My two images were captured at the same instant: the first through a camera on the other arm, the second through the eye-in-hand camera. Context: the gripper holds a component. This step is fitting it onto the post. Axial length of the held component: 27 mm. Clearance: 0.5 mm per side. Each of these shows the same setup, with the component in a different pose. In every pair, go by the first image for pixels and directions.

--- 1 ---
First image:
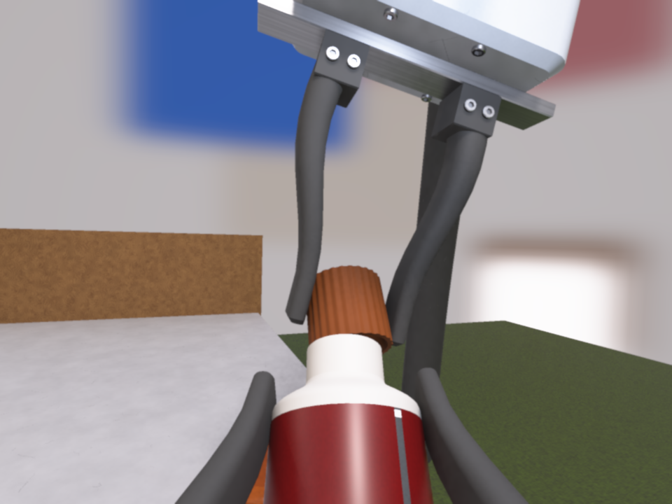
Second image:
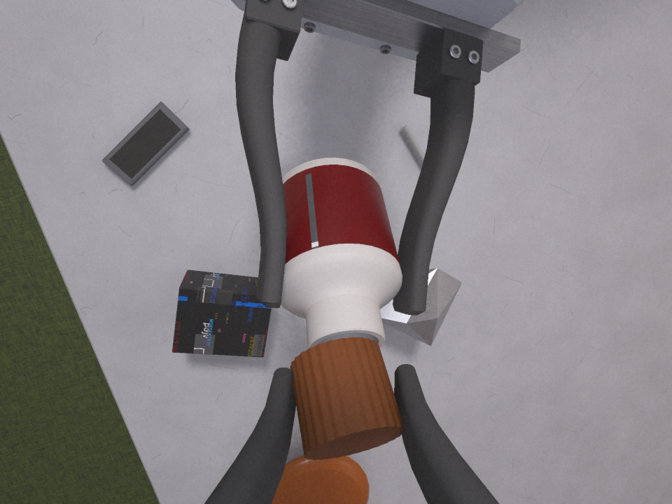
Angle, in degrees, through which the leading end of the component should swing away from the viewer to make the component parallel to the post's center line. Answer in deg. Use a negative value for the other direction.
-4

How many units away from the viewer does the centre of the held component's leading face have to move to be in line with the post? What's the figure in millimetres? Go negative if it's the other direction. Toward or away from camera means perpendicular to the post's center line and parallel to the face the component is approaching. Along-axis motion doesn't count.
-5.2

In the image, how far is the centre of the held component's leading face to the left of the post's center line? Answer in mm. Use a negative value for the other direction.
-2.6

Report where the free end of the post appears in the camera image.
(344, 350)

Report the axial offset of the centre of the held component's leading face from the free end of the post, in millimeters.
2.4

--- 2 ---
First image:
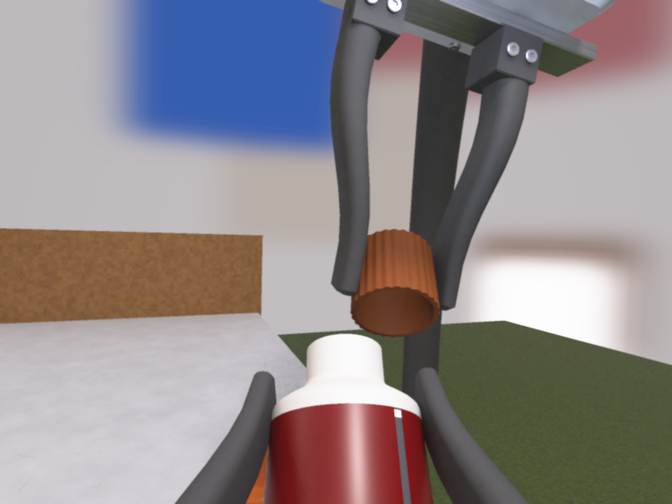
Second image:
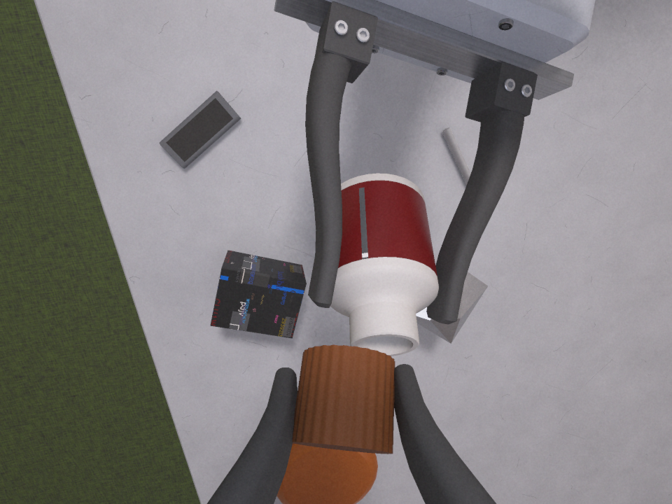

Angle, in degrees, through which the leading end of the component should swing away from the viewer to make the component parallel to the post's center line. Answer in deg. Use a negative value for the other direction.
6

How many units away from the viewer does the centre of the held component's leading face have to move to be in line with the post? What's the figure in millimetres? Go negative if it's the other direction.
7.8

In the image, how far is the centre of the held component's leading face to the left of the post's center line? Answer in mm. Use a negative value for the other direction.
-18.6

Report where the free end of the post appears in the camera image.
(344, 350)

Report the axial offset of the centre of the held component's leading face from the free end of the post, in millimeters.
9.0

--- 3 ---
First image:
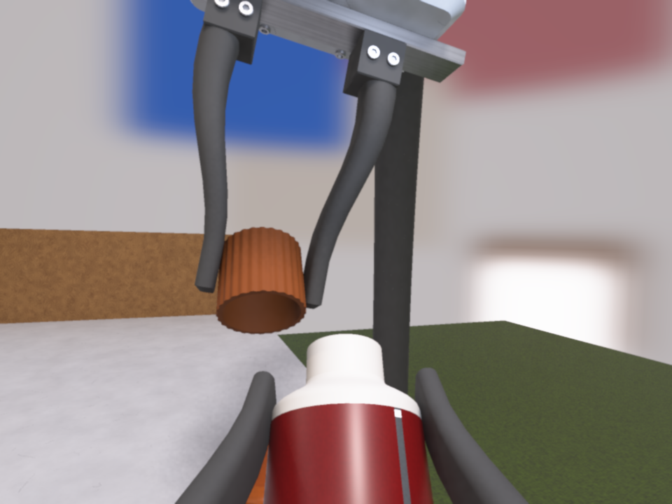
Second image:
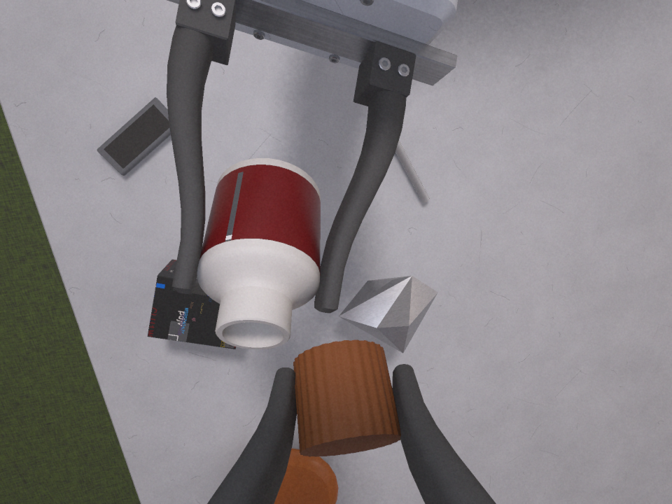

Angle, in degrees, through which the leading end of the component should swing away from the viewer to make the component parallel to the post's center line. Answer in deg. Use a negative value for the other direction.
0

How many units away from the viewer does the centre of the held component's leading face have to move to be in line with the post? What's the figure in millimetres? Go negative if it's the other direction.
7.3

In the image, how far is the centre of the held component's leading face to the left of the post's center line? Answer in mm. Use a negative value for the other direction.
29.3

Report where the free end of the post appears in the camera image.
(344, 350)

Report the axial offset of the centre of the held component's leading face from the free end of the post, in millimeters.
9.2

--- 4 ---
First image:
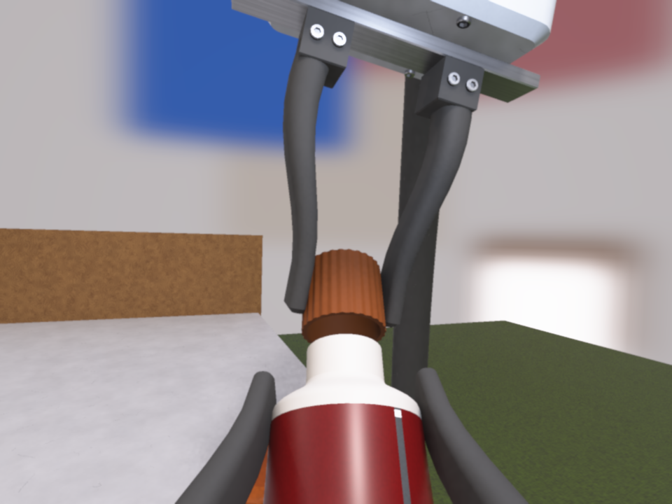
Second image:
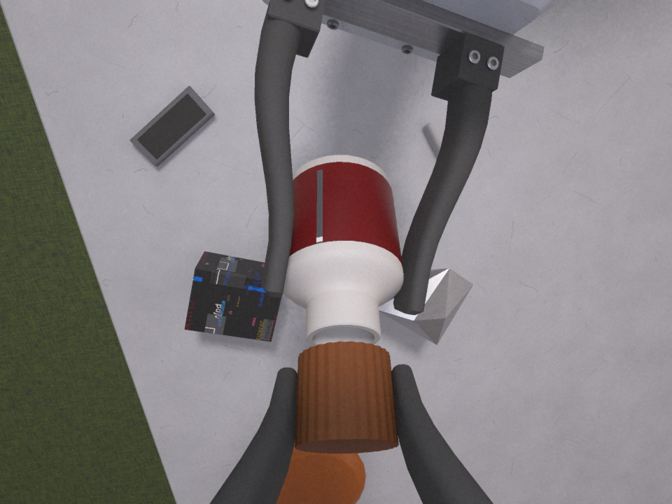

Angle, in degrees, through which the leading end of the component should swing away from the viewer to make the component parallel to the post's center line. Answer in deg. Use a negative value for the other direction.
0

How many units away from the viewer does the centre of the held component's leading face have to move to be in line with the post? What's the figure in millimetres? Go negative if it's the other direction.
0.0

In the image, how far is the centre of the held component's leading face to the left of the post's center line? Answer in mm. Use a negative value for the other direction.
0.0

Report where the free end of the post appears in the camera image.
(344, 350)

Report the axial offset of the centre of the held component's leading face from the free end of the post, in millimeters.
6.6

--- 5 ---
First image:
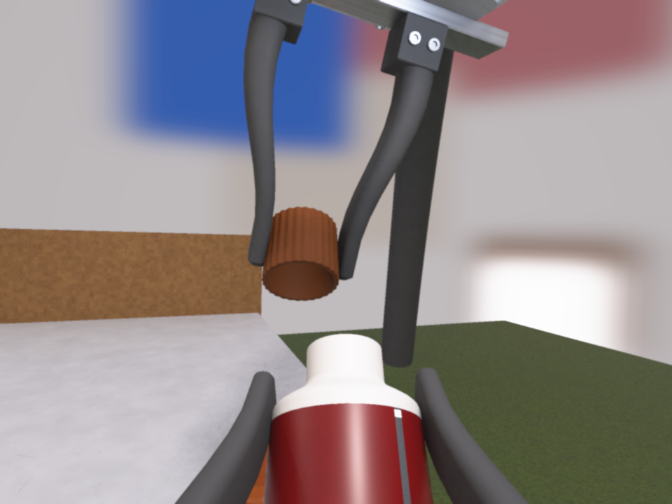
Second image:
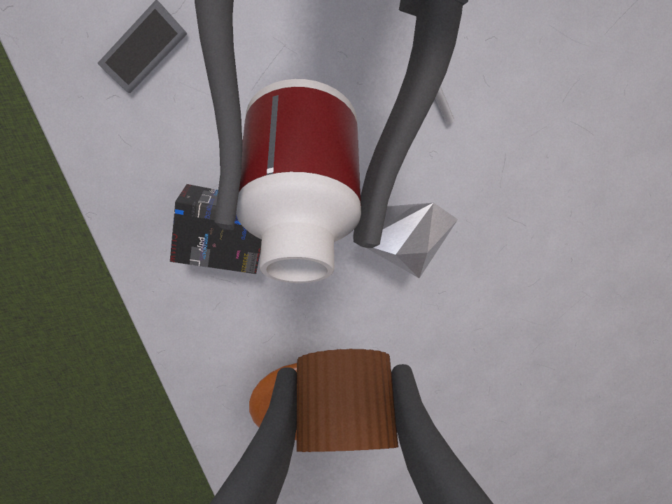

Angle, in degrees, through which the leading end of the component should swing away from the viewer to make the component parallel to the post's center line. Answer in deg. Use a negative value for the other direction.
-2

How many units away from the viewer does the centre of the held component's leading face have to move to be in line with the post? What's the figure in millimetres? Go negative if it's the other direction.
-1.3

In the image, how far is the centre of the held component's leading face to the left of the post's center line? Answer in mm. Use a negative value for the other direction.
16.8

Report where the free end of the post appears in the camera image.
(344, 350)

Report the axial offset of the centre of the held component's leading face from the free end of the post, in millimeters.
29.5

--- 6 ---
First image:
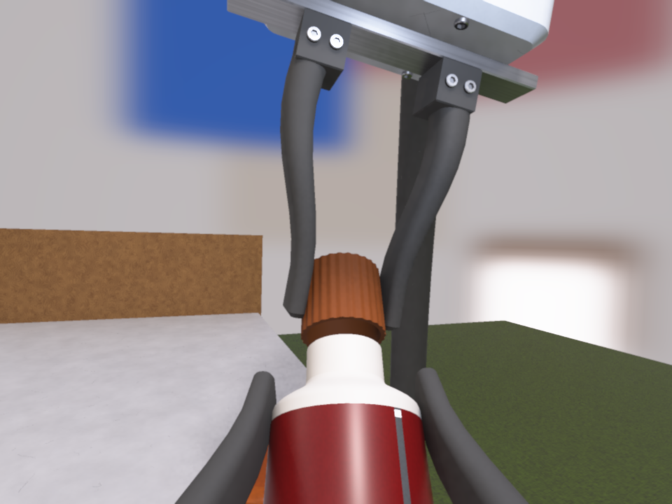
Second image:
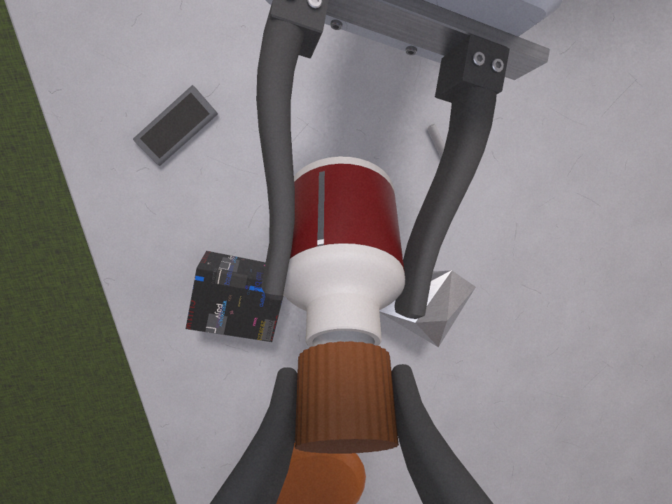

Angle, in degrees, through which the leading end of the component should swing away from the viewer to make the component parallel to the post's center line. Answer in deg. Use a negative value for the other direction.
0

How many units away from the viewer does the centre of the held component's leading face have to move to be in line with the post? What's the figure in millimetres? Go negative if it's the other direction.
-0.3

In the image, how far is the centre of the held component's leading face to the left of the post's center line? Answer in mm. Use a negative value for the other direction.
0.2

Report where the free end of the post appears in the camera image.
(344, 350)

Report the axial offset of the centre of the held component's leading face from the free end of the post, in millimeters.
5.2
